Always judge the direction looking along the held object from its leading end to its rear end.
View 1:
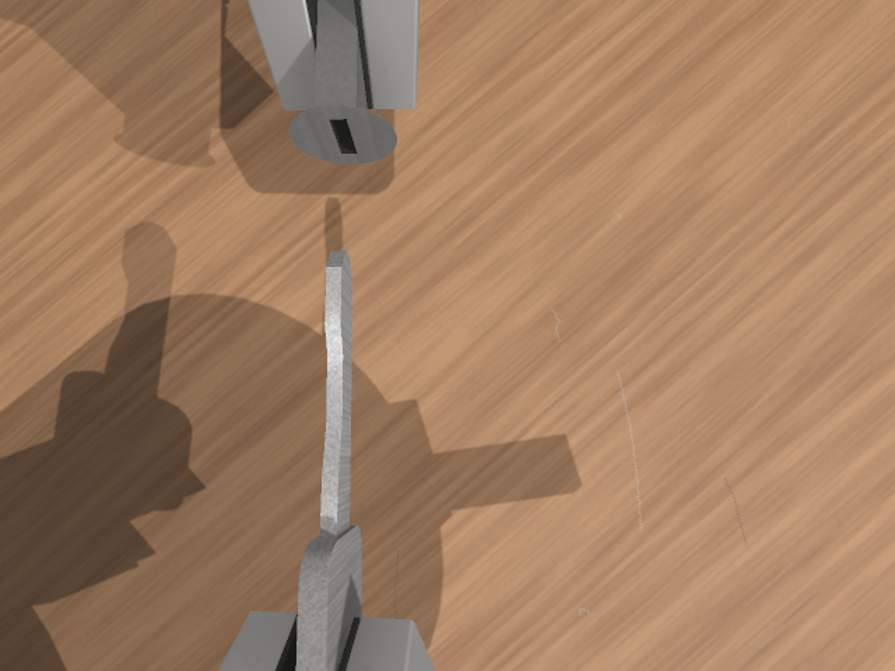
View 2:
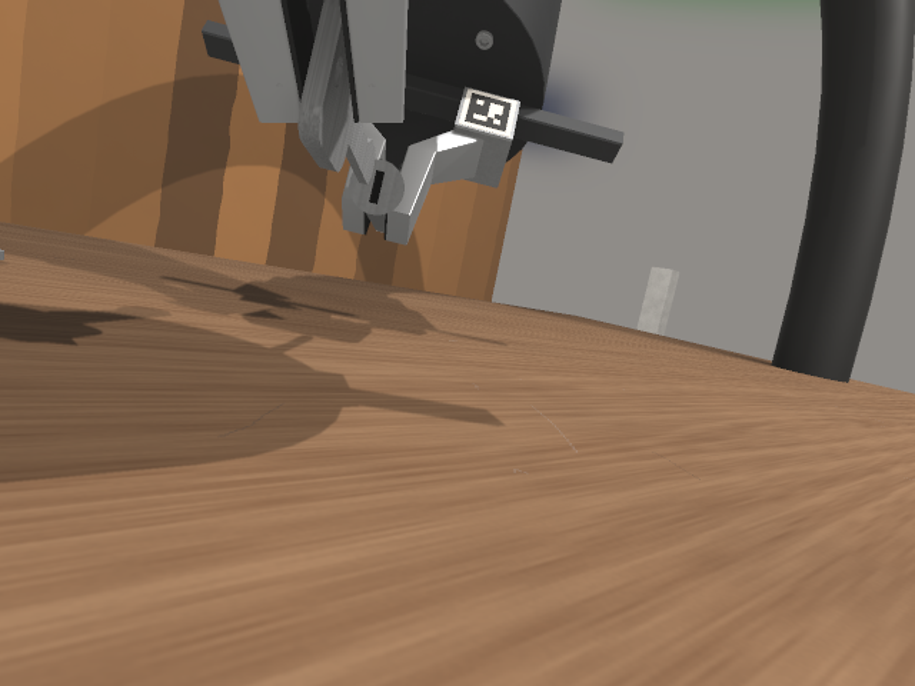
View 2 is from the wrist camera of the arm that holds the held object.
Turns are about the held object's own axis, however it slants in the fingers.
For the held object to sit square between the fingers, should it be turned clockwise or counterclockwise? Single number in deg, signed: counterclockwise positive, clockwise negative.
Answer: -14.5
